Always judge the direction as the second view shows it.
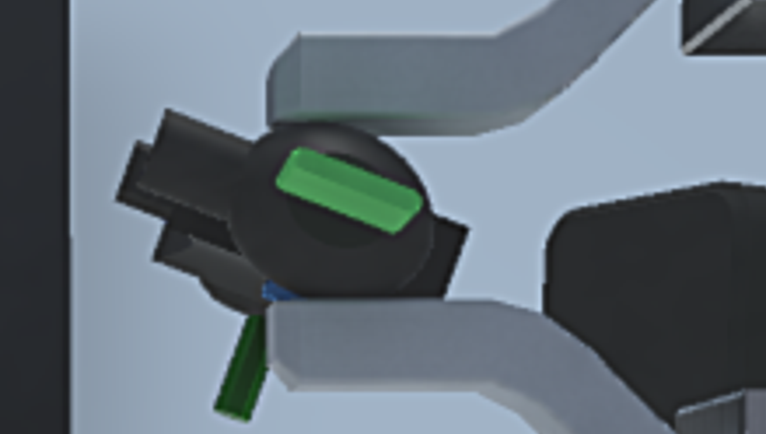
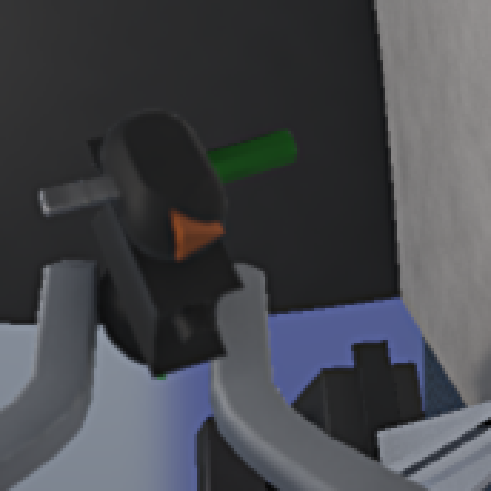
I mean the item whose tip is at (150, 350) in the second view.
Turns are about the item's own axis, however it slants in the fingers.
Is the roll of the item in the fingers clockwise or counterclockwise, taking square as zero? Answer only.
Counterclockwise
